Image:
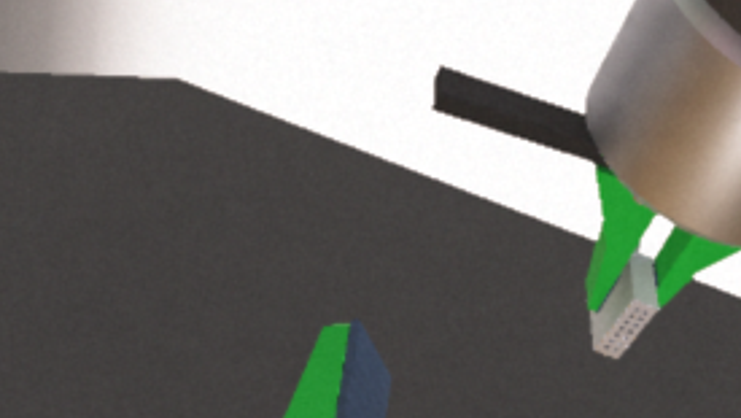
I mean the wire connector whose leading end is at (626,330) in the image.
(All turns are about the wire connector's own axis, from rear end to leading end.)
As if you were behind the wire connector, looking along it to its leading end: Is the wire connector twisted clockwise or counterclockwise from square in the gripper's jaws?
counterclockwise

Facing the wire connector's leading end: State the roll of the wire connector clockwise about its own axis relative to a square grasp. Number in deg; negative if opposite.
7

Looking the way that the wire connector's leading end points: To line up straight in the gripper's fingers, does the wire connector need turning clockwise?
yes

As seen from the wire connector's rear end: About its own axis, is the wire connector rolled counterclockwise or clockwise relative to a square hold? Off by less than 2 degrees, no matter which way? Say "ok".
counterclockwise
